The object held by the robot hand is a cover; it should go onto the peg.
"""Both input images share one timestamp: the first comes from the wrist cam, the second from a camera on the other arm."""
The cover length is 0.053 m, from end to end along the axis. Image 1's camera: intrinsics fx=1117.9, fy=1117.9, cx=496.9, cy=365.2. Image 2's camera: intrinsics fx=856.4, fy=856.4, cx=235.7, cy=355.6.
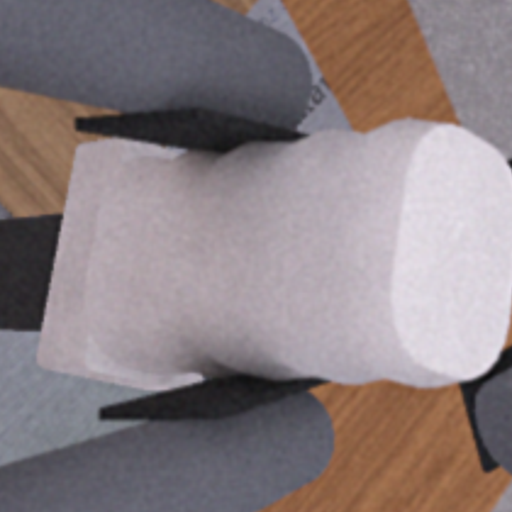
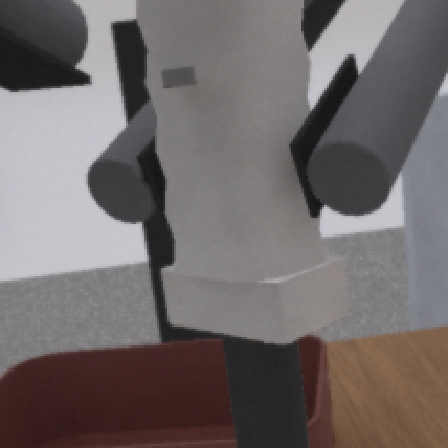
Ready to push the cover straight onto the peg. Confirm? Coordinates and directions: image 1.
Not yet. Roll the cover 4 degrees counterclockwise, as seen from its tail end. Then push it straight on.
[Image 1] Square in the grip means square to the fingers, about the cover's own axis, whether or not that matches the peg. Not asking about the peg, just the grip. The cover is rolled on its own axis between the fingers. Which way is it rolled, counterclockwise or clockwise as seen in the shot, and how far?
Clockwise, 17°
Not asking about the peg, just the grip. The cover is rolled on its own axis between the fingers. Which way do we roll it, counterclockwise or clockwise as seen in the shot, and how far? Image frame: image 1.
Counterclockwise, 17°
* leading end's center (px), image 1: (114, 269)
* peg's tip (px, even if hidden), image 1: (99, 270)
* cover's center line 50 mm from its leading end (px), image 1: (435, 254)
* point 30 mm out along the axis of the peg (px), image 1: (267, 262)
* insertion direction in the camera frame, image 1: [-0.81, -0.02, 0.59]
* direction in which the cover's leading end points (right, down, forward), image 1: [-0.81, -0.02, 0.59]
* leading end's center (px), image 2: (256, 320)
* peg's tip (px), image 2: (259, 338)
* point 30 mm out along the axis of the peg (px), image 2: (236, 152)
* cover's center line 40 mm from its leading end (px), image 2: (225, 63)
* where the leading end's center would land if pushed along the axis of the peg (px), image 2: (258, 338)
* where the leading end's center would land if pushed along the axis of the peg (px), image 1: (99, 270)
